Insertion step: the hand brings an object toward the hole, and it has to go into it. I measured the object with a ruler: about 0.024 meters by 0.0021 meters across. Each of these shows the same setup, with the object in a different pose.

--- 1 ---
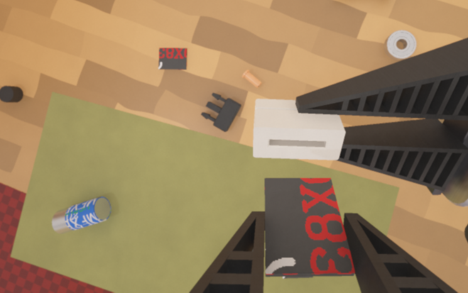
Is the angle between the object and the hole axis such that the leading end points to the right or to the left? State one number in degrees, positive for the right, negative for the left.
-0.8

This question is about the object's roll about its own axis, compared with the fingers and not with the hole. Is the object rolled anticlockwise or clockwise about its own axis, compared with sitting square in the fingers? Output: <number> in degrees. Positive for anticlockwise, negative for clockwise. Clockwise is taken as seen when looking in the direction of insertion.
0.0

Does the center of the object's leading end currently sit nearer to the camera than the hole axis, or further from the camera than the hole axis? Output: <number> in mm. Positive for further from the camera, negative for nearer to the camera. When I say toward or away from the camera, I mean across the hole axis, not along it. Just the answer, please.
-4.9
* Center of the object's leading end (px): (297, 179)
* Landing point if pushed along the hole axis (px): (292, 136)
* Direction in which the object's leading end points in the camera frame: [-0.01, -0.57, 0.82]

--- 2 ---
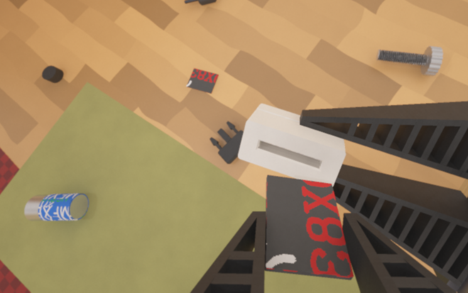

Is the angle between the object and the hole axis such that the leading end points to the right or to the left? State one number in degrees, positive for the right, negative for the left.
-13.4

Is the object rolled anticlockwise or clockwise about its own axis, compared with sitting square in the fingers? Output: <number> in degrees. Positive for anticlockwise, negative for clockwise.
-9.7

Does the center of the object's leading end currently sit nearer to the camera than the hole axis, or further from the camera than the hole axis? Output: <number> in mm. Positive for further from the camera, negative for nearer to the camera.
+4.3
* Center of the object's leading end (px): (299, 180)
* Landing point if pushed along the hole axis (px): (301, 168)
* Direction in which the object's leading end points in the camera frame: [0.01, -0.54, 0.84]

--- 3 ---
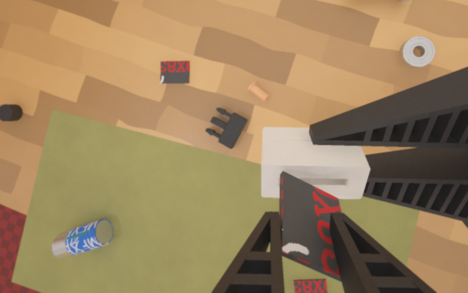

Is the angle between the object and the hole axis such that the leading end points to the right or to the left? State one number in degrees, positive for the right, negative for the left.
+0.9

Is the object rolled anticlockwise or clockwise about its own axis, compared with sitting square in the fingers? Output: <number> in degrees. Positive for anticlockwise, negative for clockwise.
-28.6

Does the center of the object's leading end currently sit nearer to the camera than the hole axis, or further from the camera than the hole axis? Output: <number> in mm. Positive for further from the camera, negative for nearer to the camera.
-1.7
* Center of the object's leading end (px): (309, 186)
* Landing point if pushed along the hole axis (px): (308, 180)
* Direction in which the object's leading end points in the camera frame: [0.06, -0.42, 0.91]

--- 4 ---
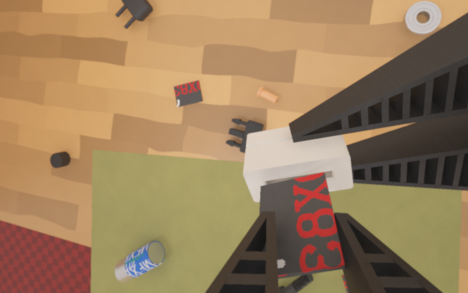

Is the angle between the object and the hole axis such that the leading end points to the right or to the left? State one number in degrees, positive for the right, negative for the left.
0.0

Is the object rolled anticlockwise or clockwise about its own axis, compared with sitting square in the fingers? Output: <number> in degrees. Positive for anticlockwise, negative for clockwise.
+19.4

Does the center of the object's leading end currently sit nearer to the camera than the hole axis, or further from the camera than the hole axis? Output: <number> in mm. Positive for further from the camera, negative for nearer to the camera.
-3.5
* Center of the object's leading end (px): (292, 180)
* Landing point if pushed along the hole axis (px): (291, 174)
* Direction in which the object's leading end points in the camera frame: [0.01, -0.54, 0.84]

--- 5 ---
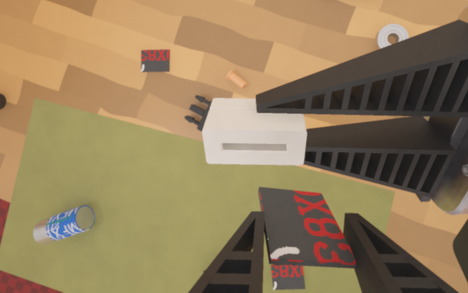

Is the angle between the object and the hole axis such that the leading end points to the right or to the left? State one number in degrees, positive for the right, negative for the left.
-7.8

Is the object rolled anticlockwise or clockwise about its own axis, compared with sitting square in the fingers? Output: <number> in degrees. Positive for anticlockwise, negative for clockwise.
-10.1

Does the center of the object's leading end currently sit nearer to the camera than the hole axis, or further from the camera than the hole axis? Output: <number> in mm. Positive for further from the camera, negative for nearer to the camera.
+9.8
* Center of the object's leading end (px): (290, 192)
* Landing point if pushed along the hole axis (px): (288, 166)
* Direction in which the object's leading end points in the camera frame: [-0.12, -0.28, 0.95]
